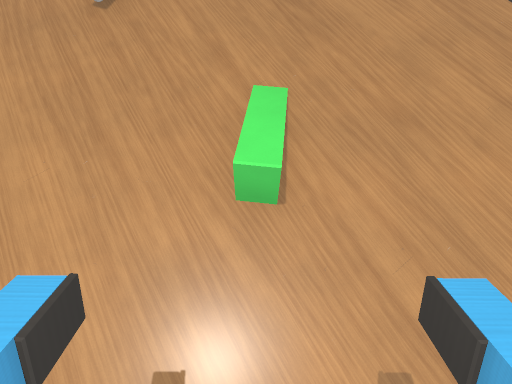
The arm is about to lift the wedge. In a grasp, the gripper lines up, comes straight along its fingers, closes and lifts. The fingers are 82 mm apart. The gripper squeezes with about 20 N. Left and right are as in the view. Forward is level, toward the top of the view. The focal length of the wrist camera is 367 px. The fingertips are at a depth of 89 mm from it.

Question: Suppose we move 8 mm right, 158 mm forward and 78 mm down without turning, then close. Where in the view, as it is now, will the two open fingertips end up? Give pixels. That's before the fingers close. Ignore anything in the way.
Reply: [202, 78] and [329, 80]

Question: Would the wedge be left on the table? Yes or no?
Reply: Yes

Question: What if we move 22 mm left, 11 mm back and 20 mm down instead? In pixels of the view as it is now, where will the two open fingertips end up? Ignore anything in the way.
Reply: [21, 356] and [321, 358]

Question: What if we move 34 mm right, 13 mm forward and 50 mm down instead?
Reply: [232, 294] and [448, 296]

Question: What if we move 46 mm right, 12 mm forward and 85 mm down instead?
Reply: [262, 316] and [440, 317]

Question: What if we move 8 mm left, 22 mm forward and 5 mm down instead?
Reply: [78, 222] and [367, 224]
